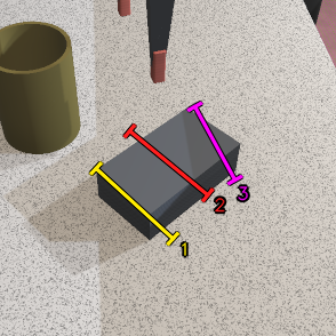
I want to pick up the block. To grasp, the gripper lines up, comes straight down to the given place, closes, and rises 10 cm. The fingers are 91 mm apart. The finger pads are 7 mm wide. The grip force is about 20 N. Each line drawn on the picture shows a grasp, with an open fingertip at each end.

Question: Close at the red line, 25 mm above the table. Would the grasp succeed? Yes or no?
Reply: Yes
